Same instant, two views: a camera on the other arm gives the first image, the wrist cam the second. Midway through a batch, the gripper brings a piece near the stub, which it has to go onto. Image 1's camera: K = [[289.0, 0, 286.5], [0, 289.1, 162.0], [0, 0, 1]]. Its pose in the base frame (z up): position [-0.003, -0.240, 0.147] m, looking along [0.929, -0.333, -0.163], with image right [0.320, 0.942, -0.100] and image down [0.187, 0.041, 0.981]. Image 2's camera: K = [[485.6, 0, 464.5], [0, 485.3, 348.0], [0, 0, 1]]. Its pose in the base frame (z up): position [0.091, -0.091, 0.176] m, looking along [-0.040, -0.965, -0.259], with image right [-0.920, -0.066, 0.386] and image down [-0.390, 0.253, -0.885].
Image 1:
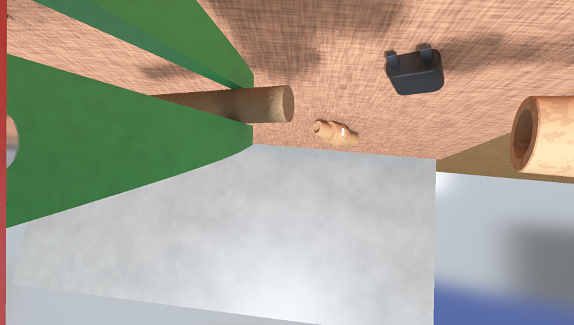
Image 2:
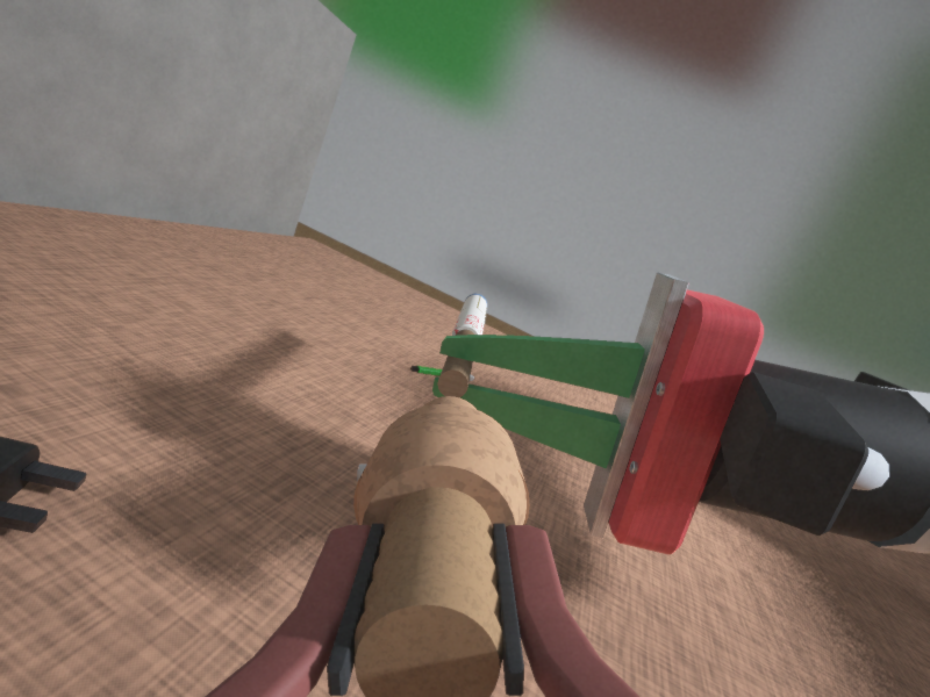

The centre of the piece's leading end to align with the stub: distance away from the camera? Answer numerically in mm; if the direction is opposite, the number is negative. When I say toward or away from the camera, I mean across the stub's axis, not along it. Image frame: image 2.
11
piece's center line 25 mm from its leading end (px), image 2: [444, 473]
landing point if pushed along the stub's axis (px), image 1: [285, 136]
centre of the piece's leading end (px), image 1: [522, 134]

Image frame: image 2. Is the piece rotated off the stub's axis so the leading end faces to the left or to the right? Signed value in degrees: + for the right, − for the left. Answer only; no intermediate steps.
-3

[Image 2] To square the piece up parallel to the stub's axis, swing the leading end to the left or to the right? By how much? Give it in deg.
3° right
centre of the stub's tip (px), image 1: [288, 103]
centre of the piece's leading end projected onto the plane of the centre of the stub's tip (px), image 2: [465, 359]
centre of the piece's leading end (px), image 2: [448, 429]

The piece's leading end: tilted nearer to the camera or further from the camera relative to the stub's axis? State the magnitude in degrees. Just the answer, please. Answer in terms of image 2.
5° further

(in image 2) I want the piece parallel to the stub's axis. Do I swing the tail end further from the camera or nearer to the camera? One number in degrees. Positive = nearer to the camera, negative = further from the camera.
-5

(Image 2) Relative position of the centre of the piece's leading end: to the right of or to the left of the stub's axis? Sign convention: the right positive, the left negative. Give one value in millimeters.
2

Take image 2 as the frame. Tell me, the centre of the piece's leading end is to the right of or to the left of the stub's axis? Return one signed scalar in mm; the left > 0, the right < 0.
-2
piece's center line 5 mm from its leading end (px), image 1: [547, 135]
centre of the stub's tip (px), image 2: [452, 384]
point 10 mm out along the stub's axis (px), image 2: [450, 393]
